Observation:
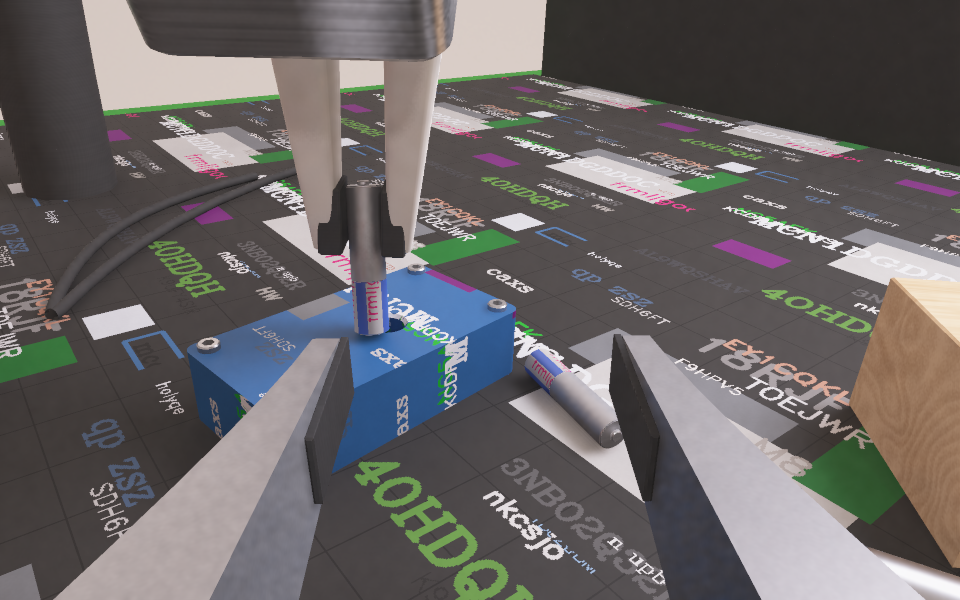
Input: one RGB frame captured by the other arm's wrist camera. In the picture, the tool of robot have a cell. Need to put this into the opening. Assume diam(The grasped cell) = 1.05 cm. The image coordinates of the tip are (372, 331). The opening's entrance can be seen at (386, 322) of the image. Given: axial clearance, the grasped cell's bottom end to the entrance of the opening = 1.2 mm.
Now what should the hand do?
Swing the cell's back end 13° to the near side, pivoting on its tip. Move the cell 4.7 mm right and 7.4 mm to the far side. Then slide it straight in.

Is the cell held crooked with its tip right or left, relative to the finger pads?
Right

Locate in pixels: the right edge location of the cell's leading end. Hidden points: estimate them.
(388, 330)

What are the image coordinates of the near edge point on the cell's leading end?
(372, 335)

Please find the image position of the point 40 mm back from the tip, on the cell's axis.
(364, 198)

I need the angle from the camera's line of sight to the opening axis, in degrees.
62°

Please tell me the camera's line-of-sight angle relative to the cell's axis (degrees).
74°

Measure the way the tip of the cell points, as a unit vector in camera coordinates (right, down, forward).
[0.02, 0.97, 0.25]

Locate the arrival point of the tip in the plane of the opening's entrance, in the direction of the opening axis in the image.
(372, 334)

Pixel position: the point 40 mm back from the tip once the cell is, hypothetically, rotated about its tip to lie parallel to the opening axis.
(366, 205)

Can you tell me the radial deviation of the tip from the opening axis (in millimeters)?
8.7 mm
